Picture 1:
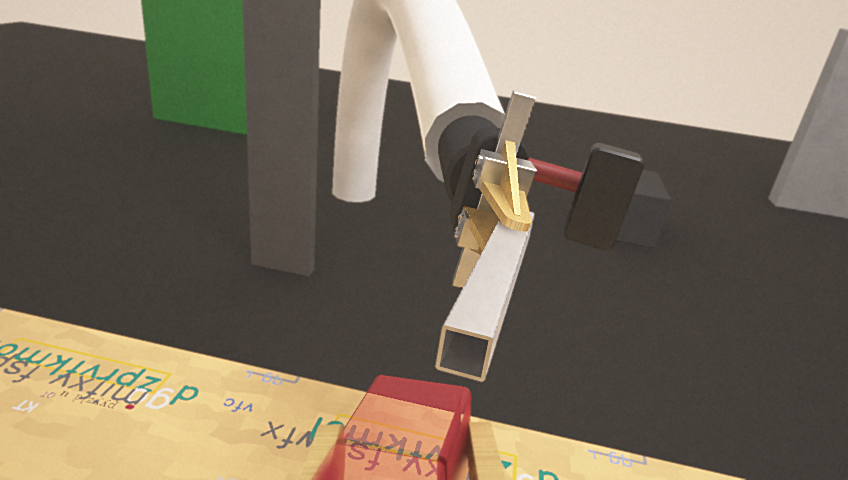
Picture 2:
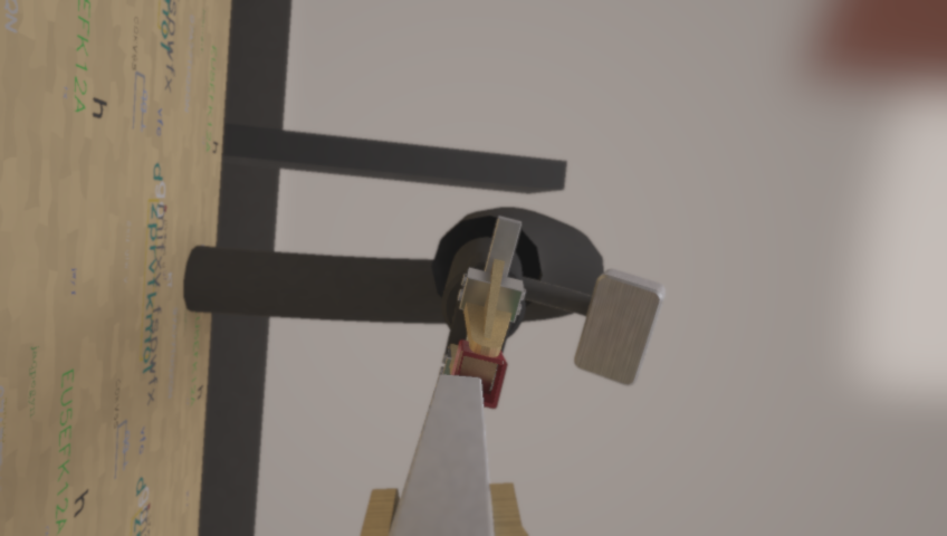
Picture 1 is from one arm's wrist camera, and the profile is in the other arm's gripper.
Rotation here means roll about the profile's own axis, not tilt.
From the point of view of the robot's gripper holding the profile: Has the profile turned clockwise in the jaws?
Yes
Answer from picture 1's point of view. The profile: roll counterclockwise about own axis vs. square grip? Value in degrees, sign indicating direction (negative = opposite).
7
